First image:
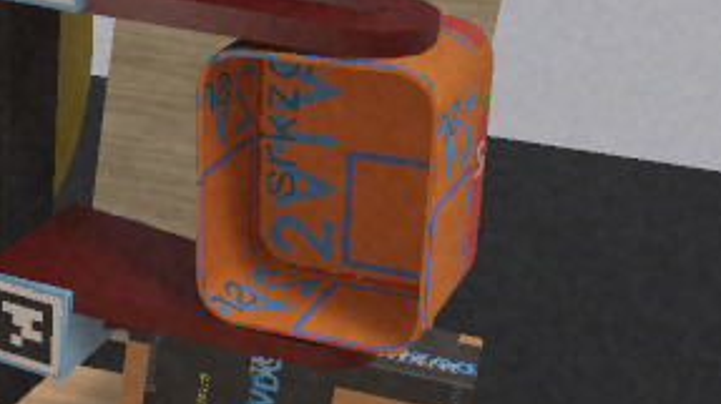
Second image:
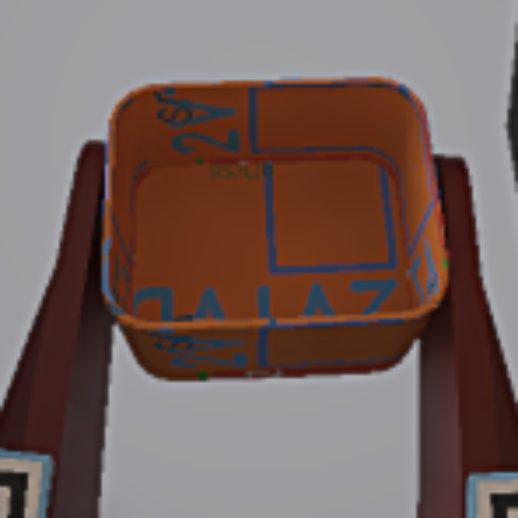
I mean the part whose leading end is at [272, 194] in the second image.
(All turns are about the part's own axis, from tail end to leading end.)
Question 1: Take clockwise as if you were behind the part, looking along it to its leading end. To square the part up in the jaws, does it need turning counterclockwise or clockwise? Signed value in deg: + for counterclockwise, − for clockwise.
5

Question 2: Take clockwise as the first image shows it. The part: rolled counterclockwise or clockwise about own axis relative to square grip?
Counterclockwise

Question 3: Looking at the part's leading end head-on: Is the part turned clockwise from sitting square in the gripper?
No

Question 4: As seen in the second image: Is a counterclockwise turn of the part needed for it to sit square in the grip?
No
